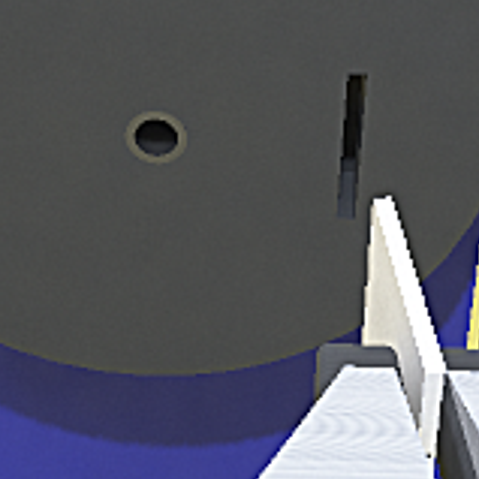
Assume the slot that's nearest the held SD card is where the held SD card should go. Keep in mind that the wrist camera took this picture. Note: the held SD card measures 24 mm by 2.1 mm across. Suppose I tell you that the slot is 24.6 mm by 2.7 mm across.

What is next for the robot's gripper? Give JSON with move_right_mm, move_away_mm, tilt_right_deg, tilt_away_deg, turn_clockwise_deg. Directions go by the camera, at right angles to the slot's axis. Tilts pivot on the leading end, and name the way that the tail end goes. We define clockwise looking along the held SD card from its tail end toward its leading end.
{"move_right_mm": -2.8, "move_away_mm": 1.4, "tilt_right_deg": -9, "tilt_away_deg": 0, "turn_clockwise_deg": 1}
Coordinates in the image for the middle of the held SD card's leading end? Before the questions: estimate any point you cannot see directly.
(375,276)
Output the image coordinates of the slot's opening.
(351,148)
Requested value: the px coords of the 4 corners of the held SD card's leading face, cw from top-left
(373,196), (390,195), (377,351), (361,352)
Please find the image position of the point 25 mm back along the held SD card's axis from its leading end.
(413,414)
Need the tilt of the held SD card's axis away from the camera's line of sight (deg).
38 deg
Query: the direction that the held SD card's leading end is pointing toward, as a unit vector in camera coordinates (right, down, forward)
[-0.15, -0.49, 0.86]
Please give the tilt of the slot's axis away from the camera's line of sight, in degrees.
32 deg
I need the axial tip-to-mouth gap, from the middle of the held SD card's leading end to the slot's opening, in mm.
32 mm
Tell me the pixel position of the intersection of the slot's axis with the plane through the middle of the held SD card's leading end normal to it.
(353,285)
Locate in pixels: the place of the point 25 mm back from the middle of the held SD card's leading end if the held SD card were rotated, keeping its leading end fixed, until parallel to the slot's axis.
(380,415)
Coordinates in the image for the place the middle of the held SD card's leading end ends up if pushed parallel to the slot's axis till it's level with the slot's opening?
(370,139)
